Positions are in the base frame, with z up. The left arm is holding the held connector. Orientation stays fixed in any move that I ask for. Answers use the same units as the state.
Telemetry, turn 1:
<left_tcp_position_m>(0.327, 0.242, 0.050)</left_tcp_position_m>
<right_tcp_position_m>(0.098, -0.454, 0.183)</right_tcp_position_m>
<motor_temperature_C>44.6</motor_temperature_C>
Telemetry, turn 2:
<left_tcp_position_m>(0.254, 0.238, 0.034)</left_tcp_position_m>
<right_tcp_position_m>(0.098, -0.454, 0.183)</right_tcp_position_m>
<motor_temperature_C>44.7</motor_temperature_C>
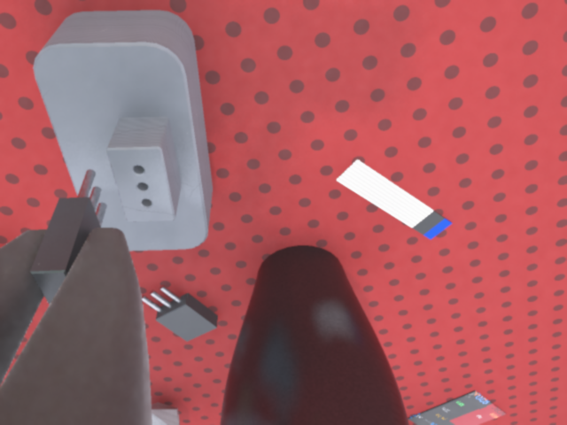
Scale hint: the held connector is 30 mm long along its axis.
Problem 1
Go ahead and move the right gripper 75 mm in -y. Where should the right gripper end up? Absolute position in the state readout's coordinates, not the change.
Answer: (0.098, -0.529, 0.183)

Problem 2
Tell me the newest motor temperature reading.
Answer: 44.7 C

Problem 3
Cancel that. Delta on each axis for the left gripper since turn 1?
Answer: (-0.073, -0.004, -0.016)

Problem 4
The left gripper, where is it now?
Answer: (0.254, 0.238, 0.034)

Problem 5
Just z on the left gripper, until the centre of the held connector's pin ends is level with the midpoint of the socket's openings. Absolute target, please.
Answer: (0.254, 0.238, 0.031)
